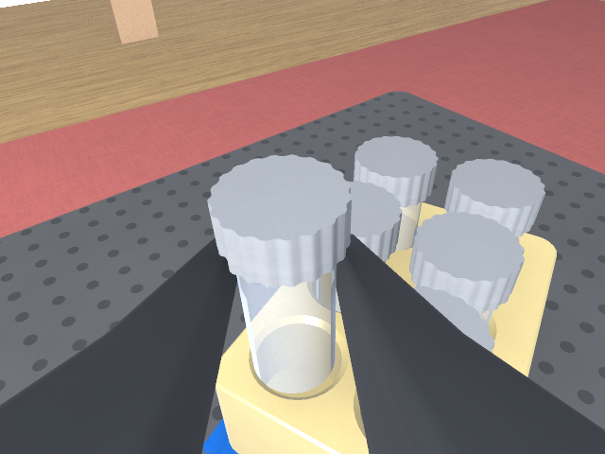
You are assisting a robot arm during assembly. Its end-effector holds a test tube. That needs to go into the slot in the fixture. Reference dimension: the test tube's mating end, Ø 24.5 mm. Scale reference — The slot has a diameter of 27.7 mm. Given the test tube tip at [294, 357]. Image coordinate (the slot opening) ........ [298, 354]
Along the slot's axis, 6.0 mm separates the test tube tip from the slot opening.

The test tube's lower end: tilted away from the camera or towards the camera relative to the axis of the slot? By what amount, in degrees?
Away, 1°

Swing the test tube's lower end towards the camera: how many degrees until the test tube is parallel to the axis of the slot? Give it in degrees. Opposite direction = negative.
1

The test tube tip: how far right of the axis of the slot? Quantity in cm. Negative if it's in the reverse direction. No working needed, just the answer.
-0.14

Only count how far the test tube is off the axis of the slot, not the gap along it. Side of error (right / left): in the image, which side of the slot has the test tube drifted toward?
Left

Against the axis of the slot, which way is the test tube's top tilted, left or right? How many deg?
Left, 1°

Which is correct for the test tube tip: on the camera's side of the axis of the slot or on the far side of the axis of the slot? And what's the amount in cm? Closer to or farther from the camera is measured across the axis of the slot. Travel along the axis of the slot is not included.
Camera's side, 0.53 cm

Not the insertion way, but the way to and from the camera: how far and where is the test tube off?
5.3 mm too close to the camera

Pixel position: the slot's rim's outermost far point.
[296, 319]

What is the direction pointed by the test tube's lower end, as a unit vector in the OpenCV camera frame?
[0.04, 0.76, 0.65]

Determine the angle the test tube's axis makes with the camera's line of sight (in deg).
34°

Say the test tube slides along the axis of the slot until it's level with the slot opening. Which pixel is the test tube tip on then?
[294, 368]
